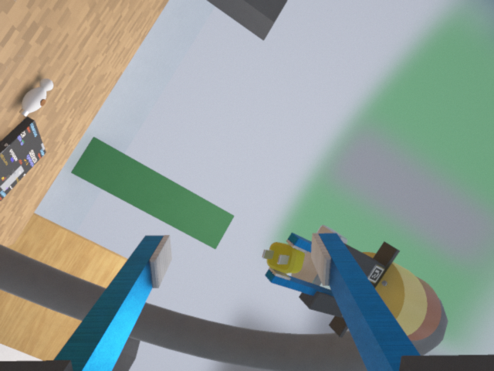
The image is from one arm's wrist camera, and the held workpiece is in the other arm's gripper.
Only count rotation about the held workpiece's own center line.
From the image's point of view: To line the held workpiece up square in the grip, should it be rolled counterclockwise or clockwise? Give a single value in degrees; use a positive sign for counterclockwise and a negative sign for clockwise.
-19
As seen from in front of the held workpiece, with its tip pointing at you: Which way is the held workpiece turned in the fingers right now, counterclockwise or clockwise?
Counterclockwise
